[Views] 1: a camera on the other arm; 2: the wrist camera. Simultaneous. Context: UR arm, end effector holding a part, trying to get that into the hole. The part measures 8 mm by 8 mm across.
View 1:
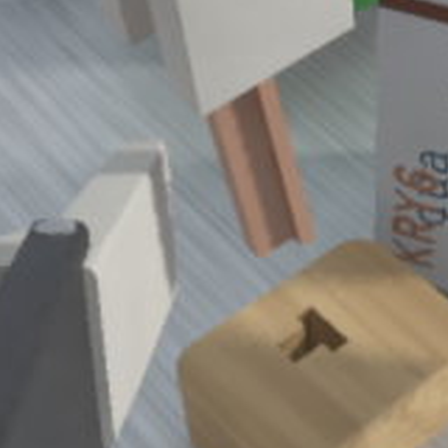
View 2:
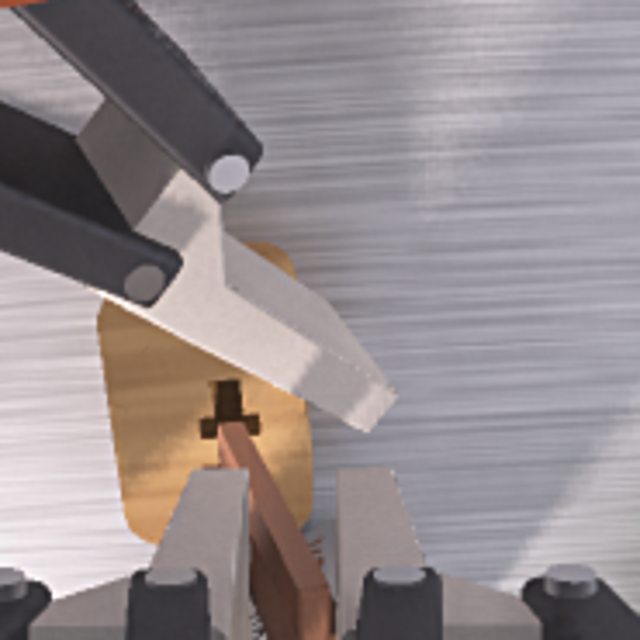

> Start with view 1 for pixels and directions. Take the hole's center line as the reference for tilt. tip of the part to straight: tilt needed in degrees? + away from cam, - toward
+8°

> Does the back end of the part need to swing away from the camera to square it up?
No

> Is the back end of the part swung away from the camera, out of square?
Yes

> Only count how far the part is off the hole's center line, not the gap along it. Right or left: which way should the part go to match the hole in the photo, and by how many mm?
Right, 3.7 mm

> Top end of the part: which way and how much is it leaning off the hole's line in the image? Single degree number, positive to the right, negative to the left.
-9°

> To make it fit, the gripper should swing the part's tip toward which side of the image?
Left

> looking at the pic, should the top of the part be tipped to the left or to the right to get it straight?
right
